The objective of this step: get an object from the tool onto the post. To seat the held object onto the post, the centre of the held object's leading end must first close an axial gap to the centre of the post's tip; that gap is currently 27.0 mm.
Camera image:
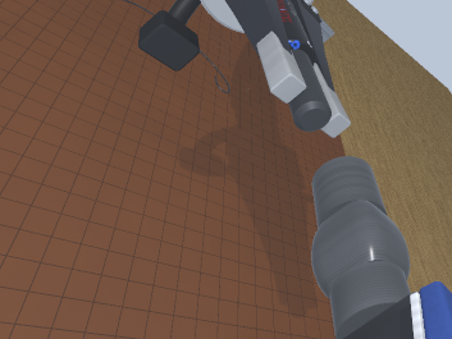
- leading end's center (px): (343, 180)
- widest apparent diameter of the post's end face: 28 px
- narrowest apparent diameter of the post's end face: 21 px
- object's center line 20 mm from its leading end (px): (354, 231)
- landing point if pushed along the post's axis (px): (322, 126)
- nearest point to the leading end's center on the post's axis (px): (333, 173)
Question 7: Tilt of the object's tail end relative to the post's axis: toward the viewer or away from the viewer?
toward
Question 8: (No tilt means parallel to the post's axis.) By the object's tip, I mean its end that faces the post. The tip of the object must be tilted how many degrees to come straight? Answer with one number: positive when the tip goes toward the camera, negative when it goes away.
+6°
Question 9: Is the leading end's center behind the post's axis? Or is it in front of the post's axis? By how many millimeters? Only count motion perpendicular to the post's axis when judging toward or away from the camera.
4.4 mm behind
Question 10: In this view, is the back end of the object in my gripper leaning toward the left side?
Yes
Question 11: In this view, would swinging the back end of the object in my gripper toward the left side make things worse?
Yes
